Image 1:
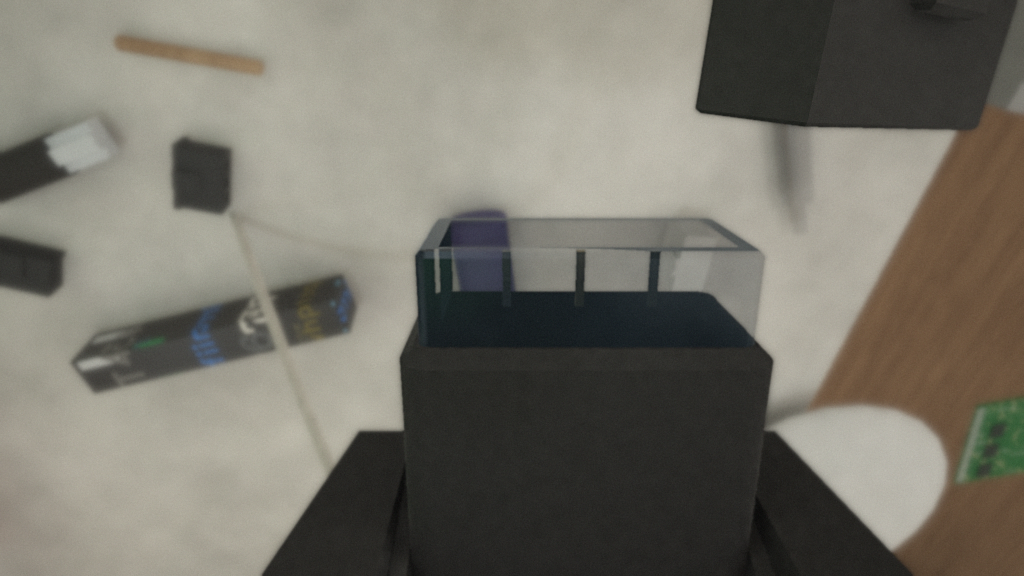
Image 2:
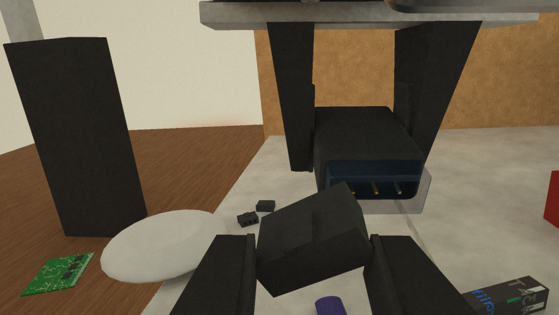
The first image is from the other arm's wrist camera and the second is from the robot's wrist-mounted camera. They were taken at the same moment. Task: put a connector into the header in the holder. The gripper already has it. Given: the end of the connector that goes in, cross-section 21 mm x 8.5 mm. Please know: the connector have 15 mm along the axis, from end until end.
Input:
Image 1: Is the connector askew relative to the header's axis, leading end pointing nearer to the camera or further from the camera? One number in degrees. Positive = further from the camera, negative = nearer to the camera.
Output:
1
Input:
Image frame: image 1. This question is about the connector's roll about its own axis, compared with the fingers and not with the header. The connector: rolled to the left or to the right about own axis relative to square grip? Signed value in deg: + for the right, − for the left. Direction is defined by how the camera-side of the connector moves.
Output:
31
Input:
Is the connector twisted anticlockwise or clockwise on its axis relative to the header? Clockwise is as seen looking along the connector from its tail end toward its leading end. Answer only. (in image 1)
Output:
anticlockwise
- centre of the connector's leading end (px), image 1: x=841, y=122
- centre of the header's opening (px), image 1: x=581, y=232
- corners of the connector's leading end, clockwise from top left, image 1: x=693, y=113, x=865, y=119, x=977, y=131, x=806, y=127
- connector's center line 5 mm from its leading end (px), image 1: x=859, y=48
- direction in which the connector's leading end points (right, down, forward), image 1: [-0.07, 0.94, 0.33]
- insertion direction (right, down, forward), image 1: [0.00, 0.96, 0.30]
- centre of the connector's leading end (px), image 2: x=310, y=212
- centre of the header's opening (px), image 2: x=378, y=196
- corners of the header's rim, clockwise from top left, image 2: x=336, y=182, x=425, y=181, x=417, y=210, x=333, y=211
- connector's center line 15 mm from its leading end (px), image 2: x=312, y=263
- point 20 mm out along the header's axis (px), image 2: x=404, y=259
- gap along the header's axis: 8.6 mm
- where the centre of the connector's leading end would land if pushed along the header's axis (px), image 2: x=307, y=188
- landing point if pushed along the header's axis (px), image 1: x=823, y=240
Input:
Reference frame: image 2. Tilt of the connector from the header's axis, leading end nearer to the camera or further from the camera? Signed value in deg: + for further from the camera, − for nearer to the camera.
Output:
3
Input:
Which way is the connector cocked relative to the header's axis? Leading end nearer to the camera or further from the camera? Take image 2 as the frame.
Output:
further
